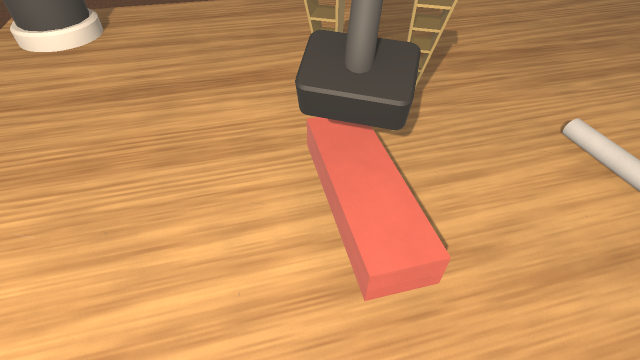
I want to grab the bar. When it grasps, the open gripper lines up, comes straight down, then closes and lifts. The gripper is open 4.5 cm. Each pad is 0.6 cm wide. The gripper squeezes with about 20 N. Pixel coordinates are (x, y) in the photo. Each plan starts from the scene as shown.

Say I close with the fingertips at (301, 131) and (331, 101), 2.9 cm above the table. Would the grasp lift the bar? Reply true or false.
false

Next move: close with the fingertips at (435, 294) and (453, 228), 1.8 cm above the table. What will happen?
It slips out as the fingers close.
